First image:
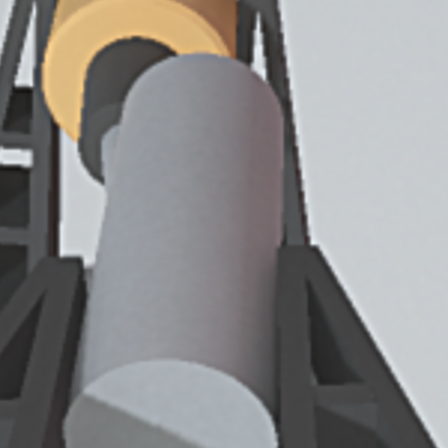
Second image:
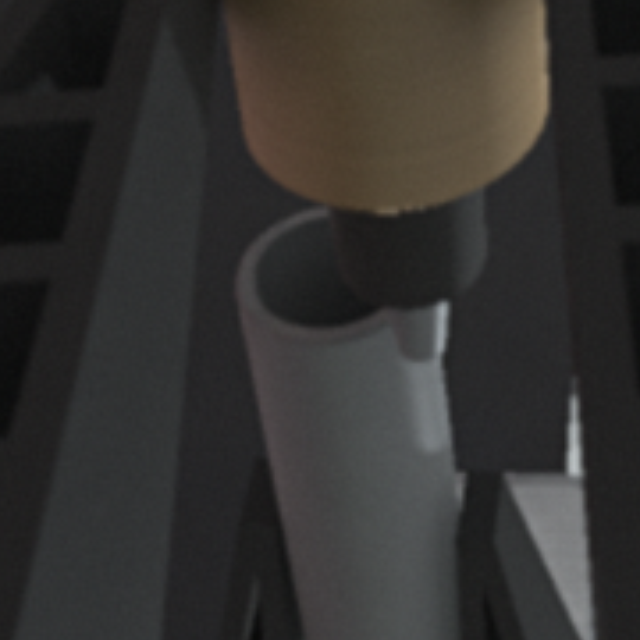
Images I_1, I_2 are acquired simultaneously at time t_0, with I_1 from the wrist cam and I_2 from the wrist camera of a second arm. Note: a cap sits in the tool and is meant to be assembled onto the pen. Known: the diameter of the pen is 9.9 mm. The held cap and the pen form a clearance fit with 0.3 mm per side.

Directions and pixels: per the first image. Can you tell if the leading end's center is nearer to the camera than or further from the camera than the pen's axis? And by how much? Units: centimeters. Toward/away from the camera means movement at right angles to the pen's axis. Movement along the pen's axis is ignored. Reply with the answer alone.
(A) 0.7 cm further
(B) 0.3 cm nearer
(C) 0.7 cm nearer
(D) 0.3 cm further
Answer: C

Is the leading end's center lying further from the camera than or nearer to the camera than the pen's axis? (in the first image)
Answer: nearer

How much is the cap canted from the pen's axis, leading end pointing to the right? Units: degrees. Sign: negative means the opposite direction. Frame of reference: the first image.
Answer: 1

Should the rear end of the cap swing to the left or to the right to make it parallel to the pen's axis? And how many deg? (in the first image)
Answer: right, 1°
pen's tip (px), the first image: [123, 195]
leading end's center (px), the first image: [203, 124]
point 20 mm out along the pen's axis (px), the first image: [104, 339]
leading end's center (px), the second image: [331, 269]
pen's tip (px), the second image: [421, 344]
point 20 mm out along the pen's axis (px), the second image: [443, 548]
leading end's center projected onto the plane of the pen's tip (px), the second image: [331, 266]
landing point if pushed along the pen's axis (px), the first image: [203, 122]

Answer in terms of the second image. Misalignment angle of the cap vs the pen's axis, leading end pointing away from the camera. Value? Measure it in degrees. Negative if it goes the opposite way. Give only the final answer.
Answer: 0
